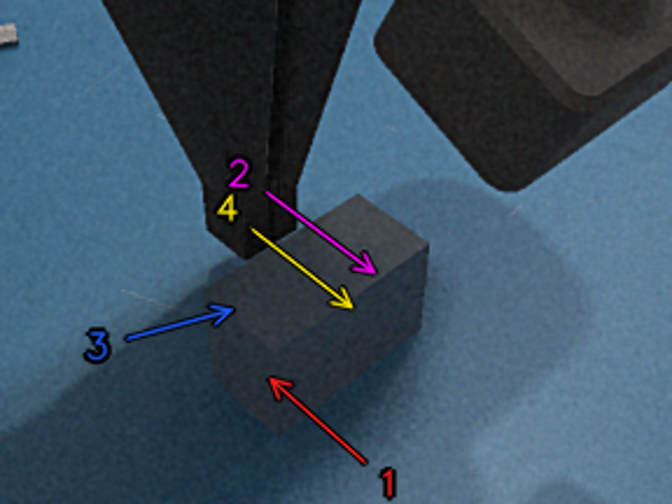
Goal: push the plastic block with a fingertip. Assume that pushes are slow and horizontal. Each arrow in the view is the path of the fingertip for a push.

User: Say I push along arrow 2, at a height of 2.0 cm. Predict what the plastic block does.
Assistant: It slides, and turns clockwise by about 40° (seen from above).
